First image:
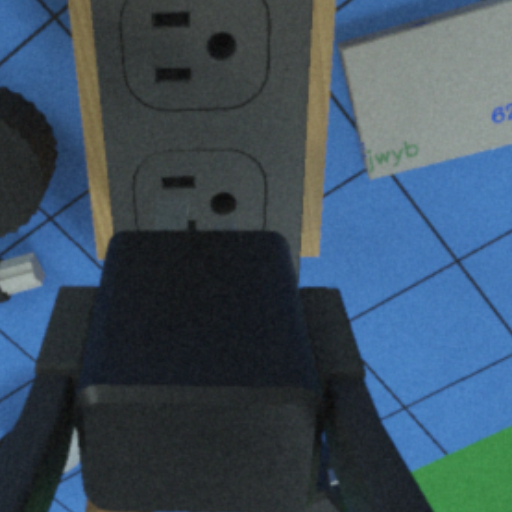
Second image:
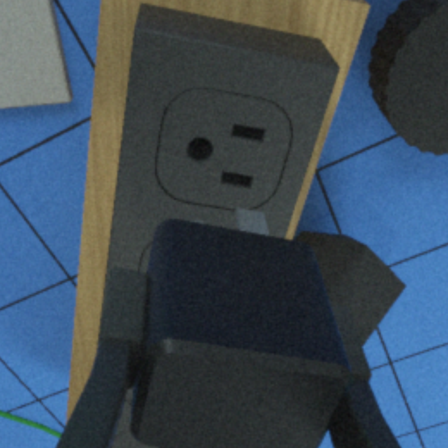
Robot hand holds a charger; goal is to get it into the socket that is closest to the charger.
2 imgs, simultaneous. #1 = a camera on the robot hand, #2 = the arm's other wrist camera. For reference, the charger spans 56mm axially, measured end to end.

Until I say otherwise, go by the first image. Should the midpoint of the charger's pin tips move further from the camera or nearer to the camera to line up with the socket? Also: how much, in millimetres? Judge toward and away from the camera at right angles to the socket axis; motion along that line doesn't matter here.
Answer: Further, 8.9 mm

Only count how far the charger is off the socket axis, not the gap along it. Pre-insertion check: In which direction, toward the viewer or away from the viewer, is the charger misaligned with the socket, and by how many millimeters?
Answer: Toward the viewer, 8.9 mm
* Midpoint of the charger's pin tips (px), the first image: [197, 227]
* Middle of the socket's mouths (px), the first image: [199, 204]
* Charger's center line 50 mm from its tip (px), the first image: [198, 421]
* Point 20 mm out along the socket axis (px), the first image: [200, 250]
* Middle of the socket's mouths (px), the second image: [222, 153]
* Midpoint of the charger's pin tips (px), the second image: [220, 232]
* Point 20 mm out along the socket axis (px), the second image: [227, 189]
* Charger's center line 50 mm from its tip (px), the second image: [235, 384]
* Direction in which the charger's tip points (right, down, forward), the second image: [-0.01, -0.62, 0.78]
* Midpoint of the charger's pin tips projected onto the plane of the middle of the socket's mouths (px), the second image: [216, 185]
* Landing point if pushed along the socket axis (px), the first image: [197, 173]

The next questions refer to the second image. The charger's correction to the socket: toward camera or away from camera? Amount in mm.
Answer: Toward camera, 8.5 mm.

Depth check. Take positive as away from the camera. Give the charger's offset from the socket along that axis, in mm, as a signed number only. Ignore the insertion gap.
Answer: +8.5
